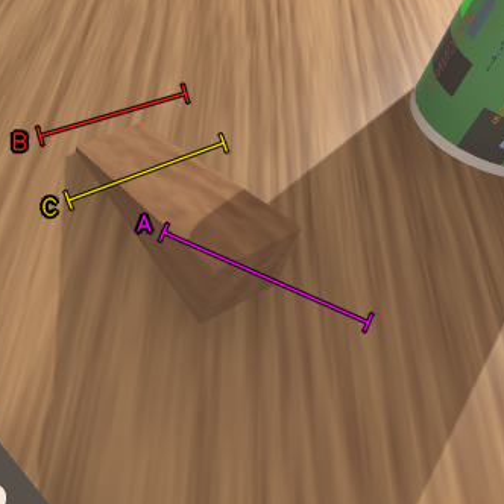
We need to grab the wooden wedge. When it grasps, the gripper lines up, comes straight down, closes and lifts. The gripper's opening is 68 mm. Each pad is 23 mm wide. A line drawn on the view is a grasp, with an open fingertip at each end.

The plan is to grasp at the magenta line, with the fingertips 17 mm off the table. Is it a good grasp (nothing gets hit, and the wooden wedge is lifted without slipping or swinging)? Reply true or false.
false
